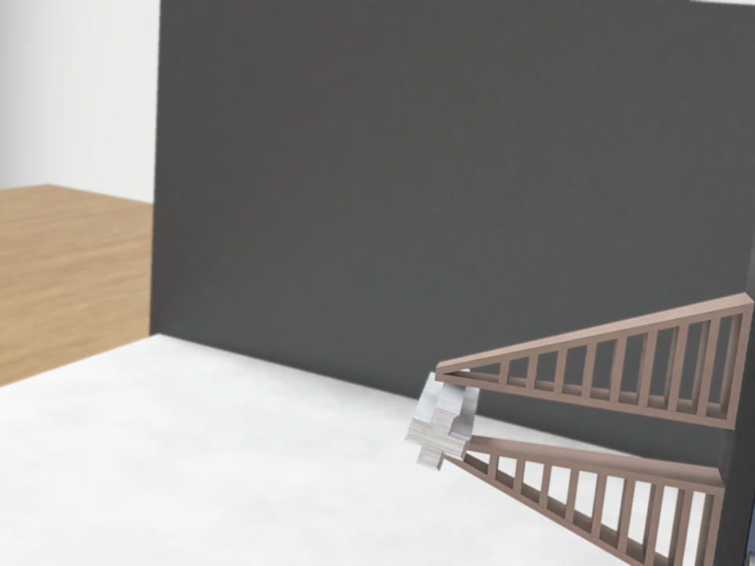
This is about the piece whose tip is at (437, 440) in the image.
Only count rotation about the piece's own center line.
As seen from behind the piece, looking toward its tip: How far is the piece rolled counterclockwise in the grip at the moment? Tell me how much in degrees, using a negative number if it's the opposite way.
12
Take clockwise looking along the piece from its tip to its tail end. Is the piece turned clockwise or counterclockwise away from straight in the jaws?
clockwise
